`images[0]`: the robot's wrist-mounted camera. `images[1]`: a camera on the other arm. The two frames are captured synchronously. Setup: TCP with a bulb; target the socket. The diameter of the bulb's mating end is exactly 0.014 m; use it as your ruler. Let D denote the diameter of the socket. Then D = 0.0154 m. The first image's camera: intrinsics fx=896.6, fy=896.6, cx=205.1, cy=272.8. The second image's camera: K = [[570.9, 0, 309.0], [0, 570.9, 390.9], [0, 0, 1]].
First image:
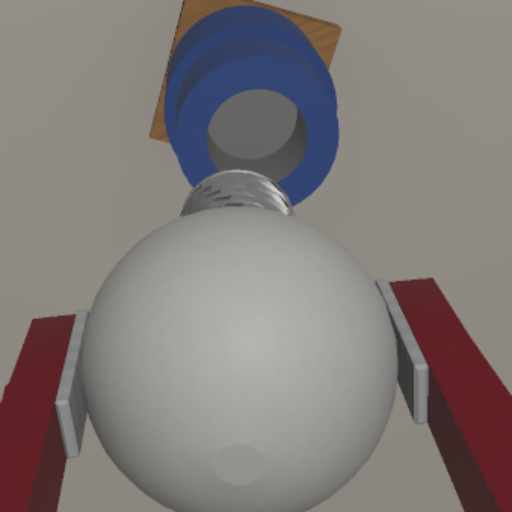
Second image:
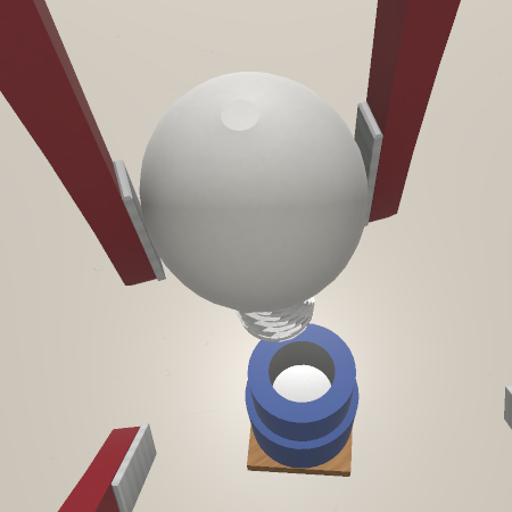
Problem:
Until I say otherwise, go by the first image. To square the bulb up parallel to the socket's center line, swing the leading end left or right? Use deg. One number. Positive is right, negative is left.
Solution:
-3
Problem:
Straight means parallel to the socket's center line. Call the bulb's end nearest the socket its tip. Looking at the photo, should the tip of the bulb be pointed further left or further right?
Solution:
It should be pointed further left.
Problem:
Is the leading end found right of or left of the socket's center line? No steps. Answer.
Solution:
Left
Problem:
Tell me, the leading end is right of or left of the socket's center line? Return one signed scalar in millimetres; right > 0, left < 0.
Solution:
-4.7
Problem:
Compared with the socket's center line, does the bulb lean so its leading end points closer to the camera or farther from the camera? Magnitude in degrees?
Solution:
Closer, 2 deg
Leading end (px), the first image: [236, 220]
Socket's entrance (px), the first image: [257, 139]
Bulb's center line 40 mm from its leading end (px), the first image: [238, 425]
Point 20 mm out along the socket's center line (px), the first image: [268, 182]
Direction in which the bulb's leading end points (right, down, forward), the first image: [0.03, -0.47, 0.88]
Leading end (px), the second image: [275, 307]
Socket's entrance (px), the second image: [301, 371]
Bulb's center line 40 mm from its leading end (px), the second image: [246, 148]
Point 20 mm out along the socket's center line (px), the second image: [301, 331]
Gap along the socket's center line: 32.0 mm
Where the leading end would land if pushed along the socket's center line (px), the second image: [282, 376]
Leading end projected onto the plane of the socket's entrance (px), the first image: [226, 142]
